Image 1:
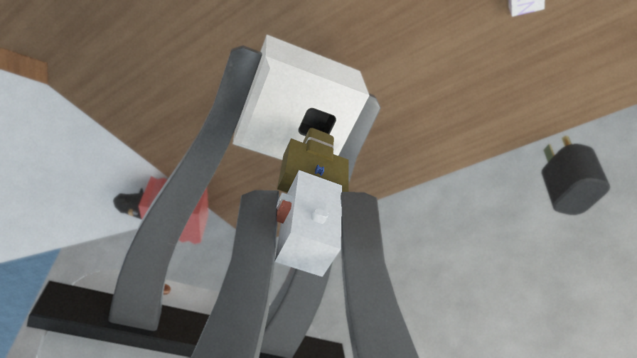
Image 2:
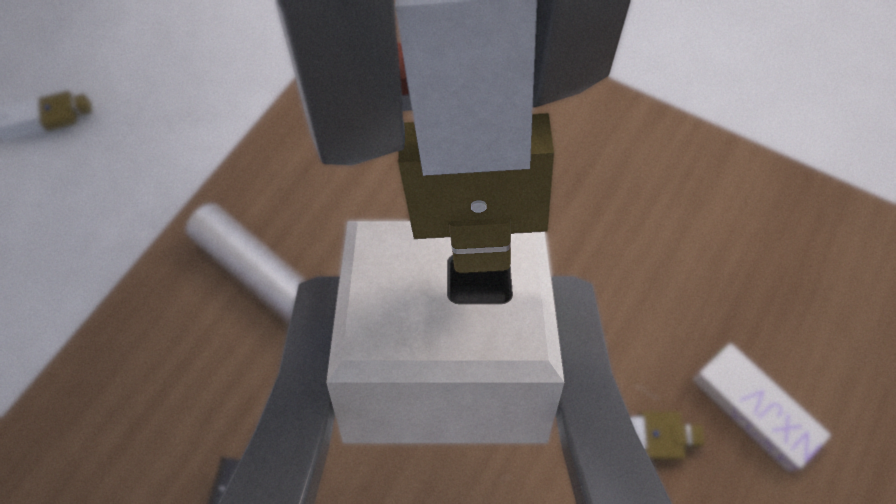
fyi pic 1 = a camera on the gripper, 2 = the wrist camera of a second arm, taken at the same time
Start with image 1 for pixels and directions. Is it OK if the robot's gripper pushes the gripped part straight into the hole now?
No. Tilt the gripped part's tail end 8° right and 4° to the near side, pivoting on its tip. Move the gripped part 0.5 mm right and 0.9 mm to the near side. Then push it straight in.

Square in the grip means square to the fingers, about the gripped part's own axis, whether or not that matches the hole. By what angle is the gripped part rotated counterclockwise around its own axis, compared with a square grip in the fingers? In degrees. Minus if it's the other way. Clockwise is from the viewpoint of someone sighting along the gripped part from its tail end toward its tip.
-21

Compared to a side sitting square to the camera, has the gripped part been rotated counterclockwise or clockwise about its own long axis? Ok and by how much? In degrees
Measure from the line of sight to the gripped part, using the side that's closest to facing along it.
Clockwise, 18°
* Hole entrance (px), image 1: [317, 125]
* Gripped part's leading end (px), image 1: [317, 141]
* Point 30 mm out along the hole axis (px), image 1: [327, 192]
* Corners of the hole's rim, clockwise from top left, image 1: [309, 107], [336, 117], [324, 141], [298, 132]
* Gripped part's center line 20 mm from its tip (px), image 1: [312, 193]
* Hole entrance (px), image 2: [479, 278]
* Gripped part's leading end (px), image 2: [481, 249]
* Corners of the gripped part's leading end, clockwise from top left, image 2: [453, 228], [507, 225], [511, 271], [454, 274]
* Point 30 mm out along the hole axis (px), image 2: [491, 81]
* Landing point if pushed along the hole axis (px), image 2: [479, 284]
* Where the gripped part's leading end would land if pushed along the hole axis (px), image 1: [315, 128]

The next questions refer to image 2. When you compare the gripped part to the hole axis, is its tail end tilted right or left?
Left

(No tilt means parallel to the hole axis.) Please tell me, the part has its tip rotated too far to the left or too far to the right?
Too far to the right.
